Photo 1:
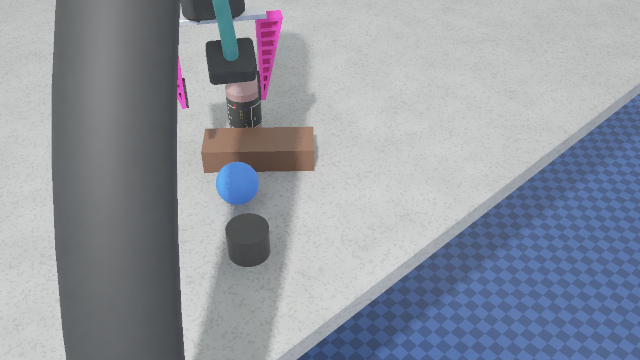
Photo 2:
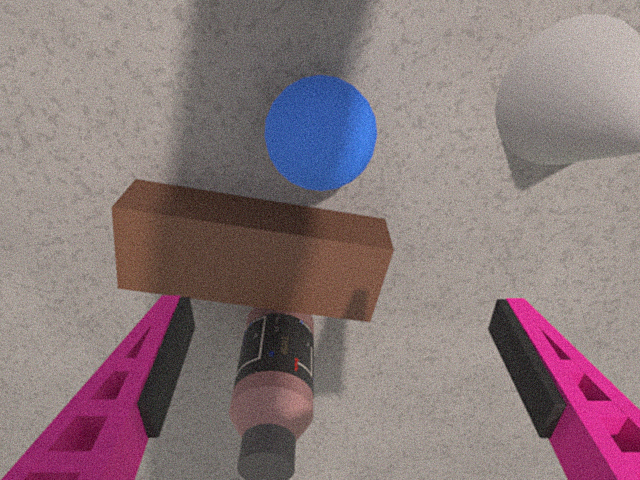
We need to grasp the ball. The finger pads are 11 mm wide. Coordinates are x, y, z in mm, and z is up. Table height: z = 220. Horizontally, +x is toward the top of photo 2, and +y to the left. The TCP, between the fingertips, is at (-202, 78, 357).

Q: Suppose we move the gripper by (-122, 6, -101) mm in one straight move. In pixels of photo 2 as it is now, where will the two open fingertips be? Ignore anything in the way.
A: (254, 354) and (382, 354)

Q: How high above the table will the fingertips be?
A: 37 mm

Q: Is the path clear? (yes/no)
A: no
